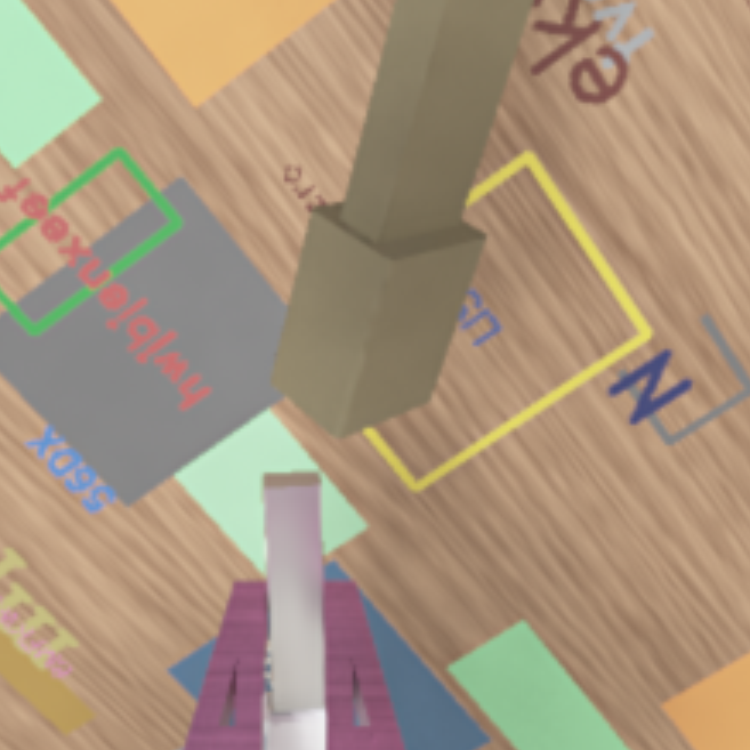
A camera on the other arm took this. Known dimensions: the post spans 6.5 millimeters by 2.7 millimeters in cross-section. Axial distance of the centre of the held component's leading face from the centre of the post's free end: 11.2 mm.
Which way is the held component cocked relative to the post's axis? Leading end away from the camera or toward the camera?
Away
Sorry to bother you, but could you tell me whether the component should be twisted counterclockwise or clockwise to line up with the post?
Clockwise
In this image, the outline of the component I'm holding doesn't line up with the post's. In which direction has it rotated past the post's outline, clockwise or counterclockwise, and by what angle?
Counterclockwise, 38°.
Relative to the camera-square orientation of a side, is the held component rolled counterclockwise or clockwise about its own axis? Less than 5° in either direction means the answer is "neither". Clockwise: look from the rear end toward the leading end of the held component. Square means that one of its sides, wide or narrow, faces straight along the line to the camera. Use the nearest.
Clockwise
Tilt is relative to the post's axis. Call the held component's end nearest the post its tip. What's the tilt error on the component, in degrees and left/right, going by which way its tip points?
13° left
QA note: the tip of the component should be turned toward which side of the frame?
Right
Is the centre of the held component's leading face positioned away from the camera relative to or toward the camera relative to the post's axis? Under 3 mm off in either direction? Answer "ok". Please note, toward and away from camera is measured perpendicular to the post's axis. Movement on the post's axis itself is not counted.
ok
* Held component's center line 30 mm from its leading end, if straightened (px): (351, 105)
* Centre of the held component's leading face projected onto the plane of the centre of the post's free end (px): (350, 482)
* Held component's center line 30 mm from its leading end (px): (431, 119)
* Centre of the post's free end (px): (291, 479)
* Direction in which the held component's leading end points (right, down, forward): [-0.21, 0.85, 0.47]
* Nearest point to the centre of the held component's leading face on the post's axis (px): (288, 390)
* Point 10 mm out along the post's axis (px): (289, 400)
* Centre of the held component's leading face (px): (350, 393)
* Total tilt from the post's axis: 14°
